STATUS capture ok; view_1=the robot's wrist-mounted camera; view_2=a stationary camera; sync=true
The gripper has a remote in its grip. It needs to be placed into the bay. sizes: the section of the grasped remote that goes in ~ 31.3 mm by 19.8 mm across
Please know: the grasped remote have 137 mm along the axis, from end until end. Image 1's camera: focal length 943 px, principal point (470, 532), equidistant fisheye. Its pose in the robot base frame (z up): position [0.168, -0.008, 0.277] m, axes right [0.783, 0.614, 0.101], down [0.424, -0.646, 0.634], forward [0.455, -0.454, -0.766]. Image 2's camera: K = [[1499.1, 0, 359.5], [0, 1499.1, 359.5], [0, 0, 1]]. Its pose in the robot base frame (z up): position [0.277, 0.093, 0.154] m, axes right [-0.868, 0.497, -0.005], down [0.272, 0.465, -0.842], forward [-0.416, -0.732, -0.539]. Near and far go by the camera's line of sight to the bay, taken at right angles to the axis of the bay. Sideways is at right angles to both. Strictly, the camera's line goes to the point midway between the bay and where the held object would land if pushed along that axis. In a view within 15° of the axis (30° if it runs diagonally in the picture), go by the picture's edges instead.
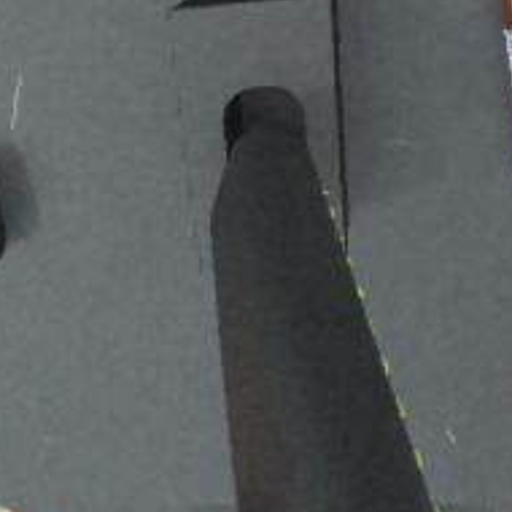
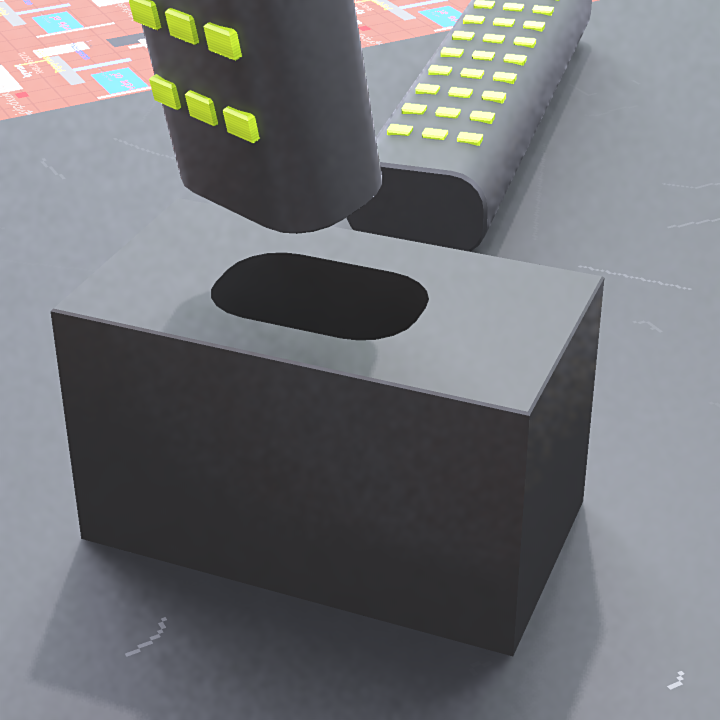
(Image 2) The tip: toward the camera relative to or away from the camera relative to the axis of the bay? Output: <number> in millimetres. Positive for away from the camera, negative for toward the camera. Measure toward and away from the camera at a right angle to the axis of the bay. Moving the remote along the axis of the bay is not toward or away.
2.7
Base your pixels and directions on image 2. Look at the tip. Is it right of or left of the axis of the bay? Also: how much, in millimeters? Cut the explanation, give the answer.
5.2 mm left
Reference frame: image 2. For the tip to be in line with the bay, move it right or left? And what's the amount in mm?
5.2 mm right
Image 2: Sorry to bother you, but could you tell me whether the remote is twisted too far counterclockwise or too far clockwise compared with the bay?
Clockwise
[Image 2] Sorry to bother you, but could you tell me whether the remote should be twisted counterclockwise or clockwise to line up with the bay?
Counterclockwise
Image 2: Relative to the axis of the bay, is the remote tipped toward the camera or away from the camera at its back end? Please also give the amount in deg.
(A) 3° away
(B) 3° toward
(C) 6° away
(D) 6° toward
D
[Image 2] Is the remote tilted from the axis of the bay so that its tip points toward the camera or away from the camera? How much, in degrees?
6° away
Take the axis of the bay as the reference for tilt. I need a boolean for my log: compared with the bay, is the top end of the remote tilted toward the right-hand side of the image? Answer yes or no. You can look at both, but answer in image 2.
no
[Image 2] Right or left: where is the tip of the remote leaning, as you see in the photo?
right
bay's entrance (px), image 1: (266, 147)
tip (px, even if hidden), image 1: (260, 190)
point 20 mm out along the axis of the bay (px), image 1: (258, 170)
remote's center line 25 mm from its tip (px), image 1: (268, 233)
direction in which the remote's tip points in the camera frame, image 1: [-0.26, -0.68, 0.69]
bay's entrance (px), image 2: (319, 294)
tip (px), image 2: (280, 180)
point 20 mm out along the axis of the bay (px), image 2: (316, 171)
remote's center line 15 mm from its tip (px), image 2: (261, 88)
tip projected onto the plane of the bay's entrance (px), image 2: (284, 286)
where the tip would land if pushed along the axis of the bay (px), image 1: (266, 168)
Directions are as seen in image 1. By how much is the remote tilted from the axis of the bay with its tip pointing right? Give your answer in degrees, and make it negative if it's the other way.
-10
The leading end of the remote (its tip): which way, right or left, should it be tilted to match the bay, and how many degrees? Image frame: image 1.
Right, 10°
